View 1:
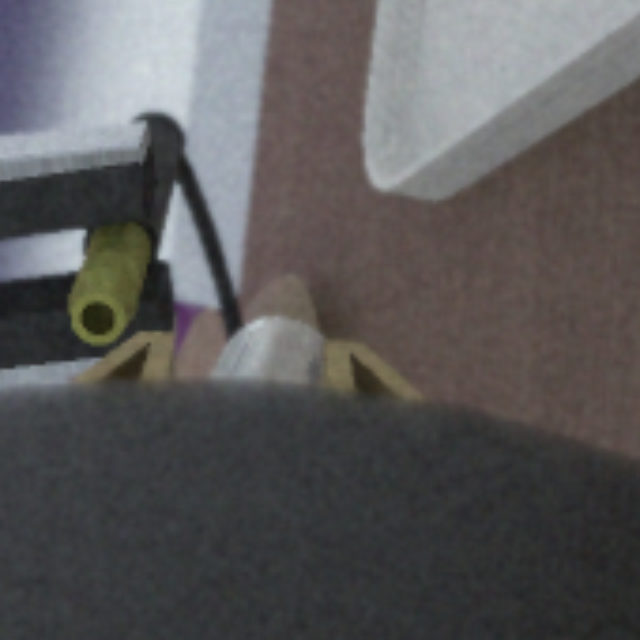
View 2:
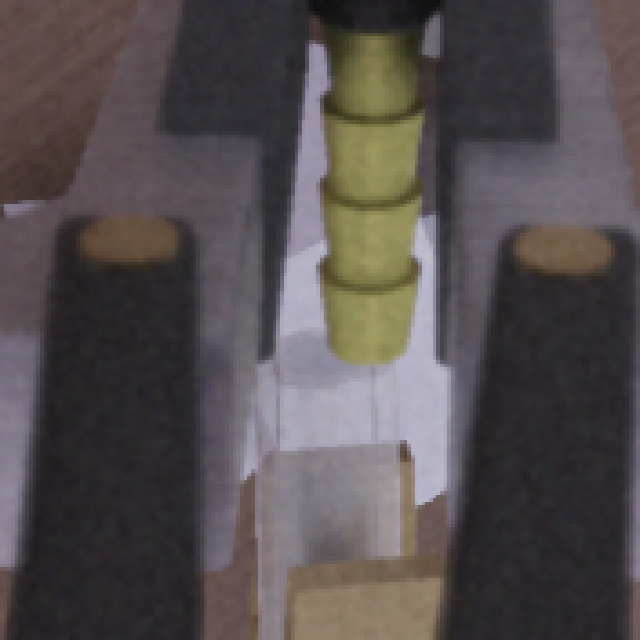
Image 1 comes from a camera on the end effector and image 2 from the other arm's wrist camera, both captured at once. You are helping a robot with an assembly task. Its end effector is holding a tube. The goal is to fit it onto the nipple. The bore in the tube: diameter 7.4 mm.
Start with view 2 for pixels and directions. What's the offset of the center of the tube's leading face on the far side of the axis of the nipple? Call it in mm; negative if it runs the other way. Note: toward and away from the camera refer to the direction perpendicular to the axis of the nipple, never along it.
17.6
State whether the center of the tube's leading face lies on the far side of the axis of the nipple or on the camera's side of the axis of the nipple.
Far side
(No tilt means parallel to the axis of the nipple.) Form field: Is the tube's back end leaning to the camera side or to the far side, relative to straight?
The back end leans 7.6° to the camera side.
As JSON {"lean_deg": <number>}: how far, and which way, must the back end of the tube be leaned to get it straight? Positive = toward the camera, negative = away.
{"lean_deg": -7.6}
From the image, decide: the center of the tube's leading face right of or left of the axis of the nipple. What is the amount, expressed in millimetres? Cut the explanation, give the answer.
3.0 mm left
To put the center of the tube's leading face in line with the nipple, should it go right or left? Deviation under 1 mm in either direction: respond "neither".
Right
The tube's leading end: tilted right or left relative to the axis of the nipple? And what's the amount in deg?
1.9° left
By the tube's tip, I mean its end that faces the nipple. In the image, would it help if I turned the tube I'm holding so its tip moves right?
Yes
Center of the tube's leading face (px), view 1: [279, 372]
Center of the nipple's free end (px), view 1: [98, 318]
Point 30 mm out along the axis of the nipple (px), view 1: [60, 437]
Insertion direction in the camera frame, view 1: [0.12, -0.40, 0.91]
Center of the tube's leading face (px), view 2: [324, 355]
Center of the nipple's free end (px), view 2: [368, 345]
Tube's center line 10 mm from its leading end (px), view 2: [327, 480]
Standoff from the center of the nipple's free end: 11.3 mm
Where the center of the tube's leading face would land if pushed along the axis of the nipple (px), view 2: [326, 220]
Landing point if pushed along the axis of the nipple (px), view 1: [278, 331]
